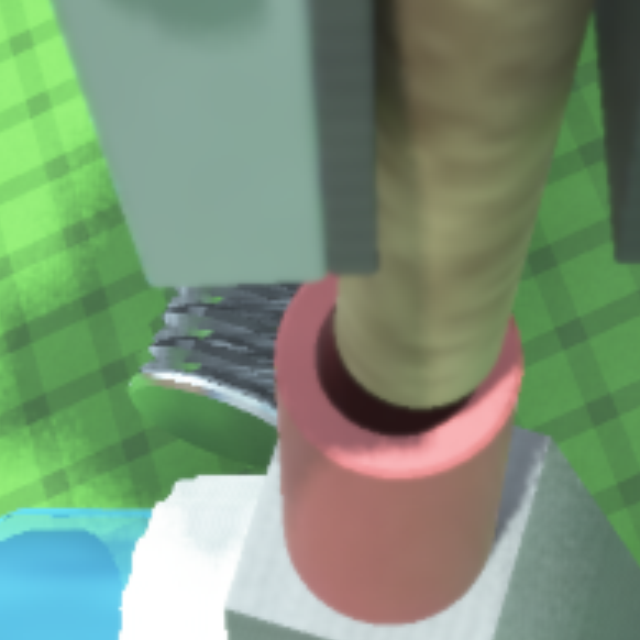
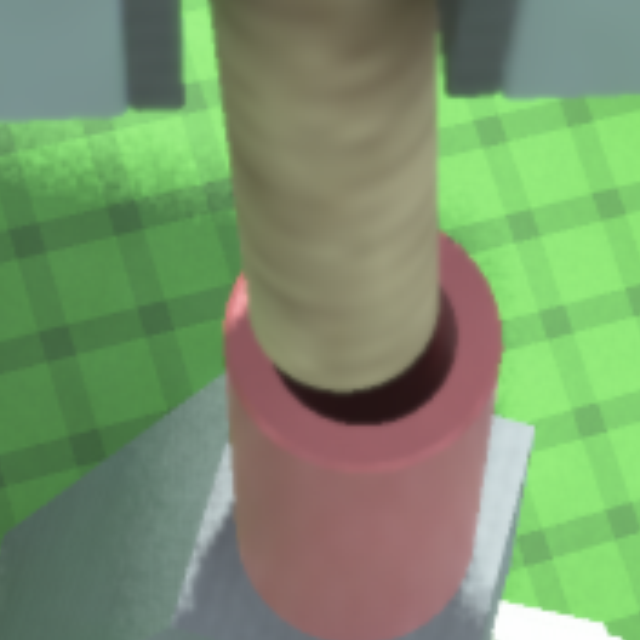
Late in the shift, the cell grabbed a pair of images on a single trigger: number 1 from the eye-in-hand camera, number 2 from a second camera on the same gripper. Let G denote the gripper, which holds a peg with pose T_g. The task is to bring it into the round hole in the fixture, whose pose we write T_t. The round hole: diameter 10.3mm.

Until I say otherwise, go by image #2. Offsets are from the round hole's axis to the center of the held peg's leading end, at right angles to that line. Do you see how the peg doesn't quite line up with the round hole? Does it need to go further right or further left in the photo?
It needs to go further right.
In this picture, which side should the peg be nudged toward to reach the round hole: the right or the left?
It should be nudged toward the right.
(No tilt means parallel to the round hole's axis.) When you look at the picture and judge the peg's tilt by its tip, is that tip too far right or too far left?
The tip is too far right.
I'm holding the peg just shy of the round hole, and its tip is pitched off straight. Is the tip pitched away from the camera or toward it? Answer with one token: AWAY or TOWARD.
TOWARD
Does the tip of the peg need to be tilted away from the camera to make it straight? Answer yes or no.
yes
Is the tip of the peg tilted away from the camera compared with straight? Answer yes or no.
no
